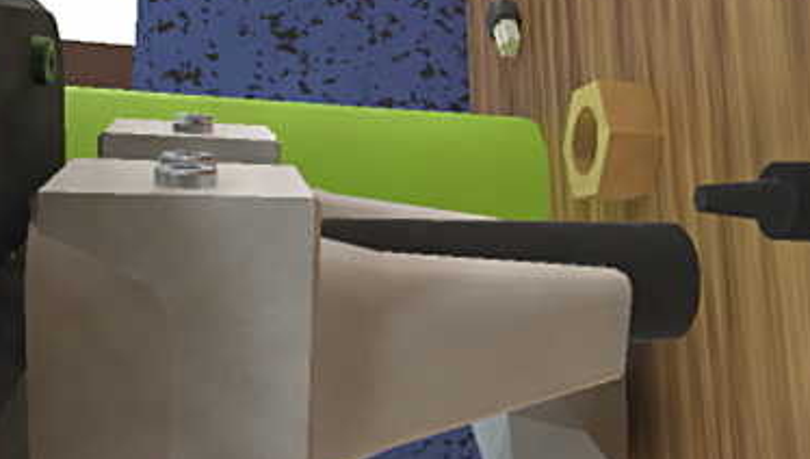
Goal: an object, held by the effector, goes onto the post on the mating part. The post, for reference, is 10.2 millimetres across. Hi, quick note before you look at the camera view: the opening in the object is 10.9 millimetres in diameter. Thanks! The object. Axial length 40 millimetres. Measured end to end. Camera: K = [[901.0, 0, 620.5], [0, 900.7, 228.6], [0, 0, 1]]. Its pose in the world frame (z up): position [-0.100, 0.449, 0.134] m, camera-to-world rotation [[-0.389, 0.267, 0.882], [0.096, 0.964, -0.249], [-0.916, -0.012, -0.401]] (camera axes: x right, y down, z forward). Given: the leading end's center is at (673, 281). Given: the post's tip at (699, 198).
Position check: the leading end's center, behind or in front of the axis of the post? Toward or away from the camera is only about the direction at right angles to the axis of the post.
behind
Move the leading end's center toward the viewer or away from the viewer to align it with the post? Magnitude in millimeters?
toward, 5.9 mm
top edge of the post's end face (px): (699, 185)
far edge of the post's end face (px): (693, 199)
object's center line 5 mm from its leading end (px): (635, 281)
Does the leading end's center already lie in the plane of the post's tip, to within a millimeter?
yes
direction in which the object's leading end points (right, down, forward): [0.91, 0.01, 0.42]
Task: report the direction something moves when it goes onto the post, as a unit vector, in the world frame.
[0.00, 0.00, -1.00]
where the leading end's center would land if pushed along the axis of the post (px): (675, 280)
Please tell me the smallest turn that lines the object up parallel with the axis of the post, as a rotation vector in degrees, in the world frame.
[0, 1, 0]
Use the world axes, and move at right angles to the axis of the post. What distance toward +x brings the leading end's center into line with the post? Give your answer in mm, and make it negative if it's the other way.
-8.1
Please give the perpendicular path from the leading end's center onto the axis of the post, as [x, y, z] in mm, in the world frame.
[-8.1, -7.7, 0.0]
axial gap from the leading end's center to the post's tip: 0.3 mm
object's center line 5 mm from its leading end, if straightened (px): (634, 281)
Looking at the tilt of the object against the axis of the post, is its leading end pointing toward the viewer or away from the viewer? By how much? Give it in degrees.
away, 1°
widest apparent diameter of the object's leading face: 117 px
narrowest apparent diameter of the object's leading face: 55 px
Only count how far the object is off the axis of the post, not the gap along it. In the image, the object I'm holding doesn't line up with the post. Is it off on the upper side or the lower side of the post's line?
lower
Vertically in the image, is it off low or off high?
Low
